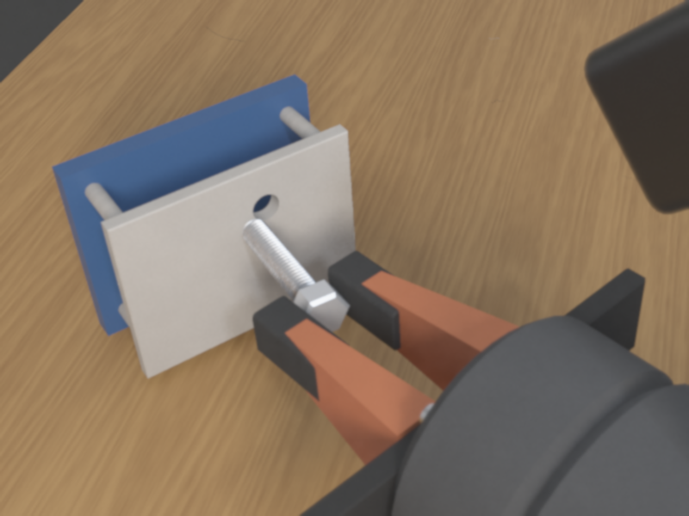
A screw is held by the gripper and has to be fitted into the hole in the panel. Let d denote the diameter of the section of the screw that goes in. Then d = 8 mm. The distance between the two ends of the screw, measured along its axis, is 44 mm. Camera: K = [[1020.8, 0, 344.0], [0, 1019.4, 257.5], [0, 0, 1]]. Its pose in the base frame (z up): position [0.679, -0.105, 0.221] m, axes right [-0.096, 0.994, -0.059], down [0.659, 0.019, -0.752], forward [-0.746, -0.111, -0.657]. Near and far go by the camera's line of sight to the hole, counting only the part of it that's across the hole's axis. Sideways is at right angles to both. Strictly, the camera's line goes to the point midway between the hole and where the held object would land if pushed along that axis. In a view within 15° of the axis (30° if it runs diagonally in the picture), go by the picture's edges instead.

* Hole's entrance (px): (266, 207)
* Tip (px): (253, 230)
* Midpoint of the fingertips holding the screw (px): (308, 299)
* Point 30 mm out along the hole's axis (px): (322, 264)
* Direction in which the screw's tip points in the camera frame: [-0.48, -0.52, 0.71]

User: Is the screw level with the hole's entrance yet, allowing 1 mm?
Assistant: Yes
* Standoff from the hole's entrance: 0.4 mm
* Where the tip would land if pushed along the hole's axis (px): (253, 229)
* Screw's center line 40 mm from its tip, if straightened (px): (328, 309)

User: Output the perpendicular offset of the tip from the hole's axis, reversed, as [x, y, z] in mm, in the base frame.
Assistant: [-3.1, 3.9, 5.6]

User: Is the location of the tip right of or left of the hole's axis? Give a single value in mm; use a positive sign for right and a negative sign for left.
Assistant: -7.0

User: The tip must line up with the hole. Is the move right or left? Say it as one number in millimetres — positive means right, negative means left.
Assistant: 7.0

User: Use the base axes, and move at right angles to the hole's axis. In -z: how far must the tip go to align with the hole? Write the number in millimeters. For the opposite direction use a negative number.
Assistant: -5.6

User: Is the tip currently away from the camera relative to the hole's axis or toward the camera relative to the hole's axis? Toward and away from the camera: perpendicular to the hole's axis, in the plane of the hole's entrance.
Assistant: Away

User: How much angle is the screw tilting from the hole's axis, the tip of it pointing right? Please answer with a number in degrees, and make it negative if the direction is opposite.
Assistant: 2

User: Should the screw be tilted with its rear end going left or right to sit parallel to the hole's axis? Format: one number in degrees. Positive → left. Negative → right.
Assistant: -2

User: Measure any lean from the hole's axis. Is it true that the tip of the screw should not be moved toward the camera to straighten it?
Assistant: No

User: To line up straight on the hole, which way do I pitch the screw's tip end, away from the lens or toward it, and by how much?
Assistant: Toward the lens, 4°

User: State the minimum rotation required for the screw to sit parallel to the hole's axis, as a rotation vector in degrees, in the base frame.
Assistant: [-2, 2, 4]
